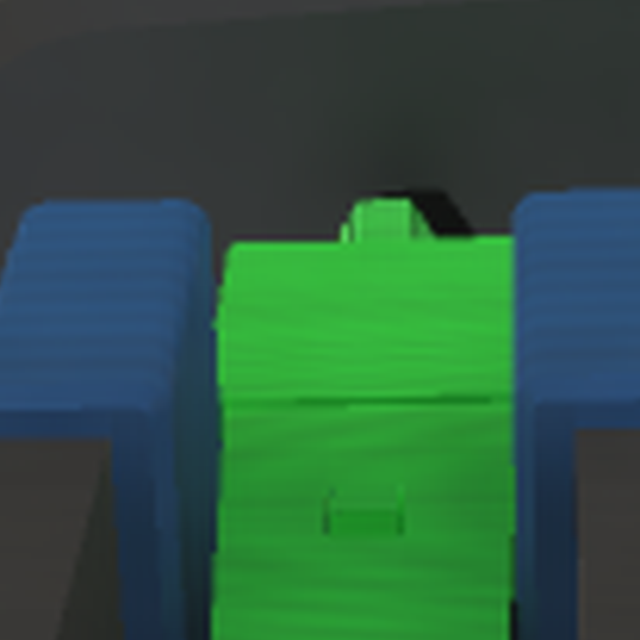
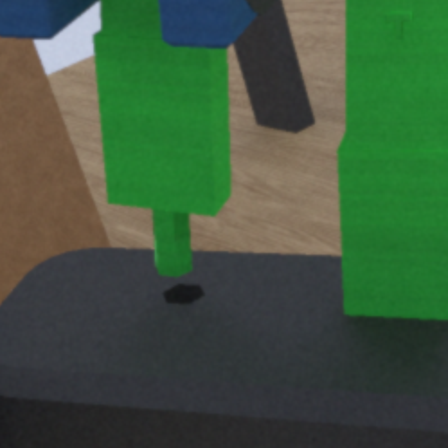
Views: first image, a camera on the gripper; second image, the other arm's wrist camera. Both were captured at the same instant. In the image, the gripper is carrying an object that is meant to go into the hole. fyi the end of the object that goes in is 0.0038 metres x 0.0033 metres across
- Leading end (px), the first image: (386, 241)
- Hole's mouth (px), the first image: (418, 238)
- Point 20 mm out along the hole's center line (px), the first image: (371, 430)
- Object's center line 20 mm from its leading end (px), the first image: (376, 433)
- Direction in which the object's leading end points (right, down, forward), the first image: [0.08, -0.33, 0.94]
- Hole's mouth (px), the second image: (183, 293)
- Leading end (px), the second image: (173, 268)
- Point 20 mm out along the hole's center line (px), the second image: (157, 95)
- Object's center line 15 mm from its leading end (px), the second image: (165, 121)
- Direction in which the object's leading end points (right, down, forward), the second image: [0.04, 0.86, 0.50]
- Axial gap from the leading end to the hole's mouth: 2.4 mm
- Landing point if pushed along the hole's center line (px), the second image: (176, 289)
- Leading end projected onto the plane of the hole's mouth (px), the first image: (391, 221)
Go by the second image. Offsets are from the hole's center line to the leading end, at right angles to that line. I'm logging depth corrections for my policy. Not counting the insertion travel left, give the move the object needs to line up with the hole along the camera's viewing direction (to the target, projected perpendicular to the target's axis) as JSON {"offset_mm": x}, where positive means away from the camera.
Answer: {"offset_mm": -1.0}
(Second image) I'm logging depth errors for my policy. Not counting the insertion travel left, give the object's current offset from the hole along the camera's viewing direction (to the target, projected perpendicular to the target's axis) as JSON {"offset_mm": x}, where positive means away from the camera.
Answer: {"offset_mm": 1.0}
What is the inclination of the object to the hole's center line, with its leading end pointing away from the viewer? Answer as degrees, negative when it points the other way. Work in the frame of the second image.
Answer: +1.3
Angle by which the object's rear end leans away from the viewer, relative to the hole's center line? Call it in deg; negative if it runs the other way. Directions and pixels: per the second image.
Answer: -1.3
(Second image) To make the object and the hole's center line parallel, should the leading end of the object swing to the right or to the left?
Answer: Right
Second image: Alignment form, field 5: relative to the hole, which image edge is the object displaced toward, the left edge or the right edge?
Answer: Left edge
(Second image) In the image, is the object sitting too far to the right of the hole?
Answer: No
